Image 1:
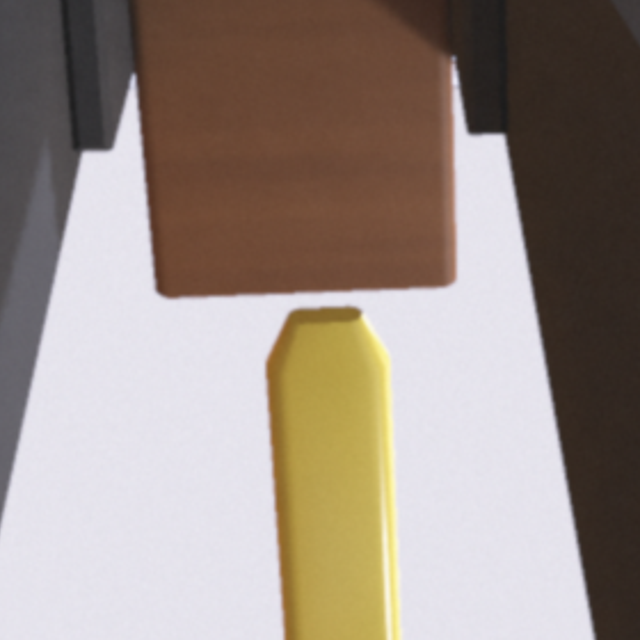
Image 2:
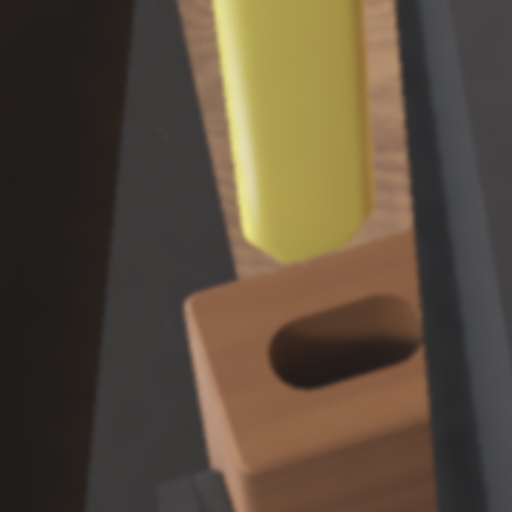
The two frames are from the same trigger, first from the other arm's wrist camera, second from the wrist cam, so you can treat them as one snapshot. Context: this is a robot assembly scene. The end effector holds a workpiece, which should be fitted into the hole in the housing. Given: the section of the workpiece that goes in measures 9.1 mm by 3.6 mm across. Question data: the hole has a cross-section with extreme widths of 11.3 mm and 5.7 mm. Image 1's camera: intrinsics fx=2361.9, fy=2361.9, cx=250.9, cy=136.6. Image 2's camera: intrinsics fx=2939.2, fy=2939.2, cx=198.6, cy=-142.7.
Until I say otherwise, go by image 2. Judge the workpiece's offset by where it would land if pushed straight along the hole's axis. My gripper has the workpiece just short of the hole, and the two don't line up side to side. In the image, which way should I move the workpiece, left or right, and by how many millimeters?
Right, 1.8 mm

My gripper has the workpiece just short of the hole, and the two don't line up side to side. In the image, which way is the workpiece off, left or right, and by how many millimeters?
Left, 1.8 mm

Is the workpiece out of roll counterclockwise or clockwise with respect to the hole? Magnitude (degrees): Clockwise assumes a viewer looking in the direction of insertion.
0°

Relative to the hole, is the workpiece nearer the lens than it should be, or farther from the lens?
Farther

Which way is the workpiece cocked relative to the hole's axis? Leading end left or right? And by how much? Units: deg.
0°
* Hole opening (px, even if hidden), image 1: (306, 239)
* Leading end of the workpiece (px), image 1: (324, 314)
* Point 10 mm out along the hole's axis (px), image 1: (312, 360)
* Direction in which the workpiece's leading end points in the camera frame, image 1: [-0.06, -0.87, -0.48]
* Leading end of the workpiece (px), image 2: (312, 242)
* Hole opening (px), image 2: (346, 341)
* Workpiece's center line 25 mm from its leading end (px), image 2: (293, 46)
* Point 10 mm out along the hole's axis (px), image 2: (340, 274)
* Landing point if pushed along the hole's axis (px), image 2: (317, 301)
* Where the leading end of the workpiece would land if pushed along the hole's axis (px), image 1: (319, 211)

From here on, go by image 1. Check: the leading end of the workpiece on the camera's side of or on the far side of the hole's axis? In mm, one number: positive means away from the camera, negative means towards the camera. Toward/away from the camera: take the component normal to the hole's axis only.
3.7
